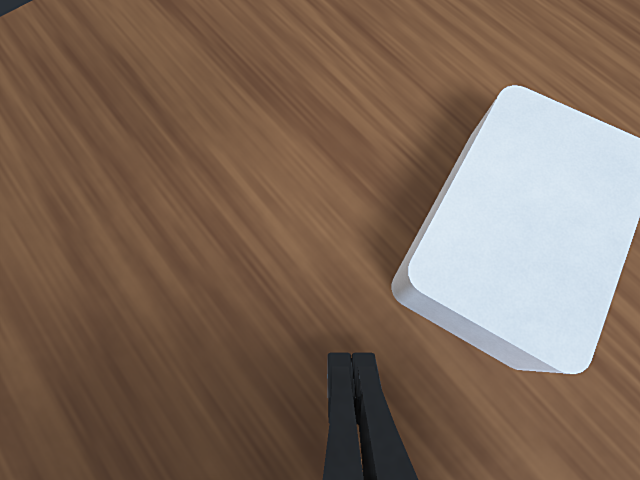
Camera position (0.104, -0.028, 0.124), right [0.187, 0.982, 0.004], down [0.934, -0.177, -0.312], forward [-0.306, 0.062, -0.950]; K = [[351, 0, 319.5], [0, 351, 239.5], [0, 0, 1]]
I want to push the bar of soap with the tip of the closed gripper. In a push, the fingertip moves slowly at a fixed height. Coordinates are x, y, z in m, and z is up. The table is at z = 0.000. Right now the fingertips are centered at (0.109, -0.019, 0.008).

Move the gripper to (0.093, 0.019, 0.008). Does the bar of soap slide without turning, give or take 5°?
Yes

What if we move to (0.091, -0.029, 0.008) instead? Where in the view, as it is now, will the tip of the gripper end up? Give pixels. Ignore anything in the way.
(309, 315)
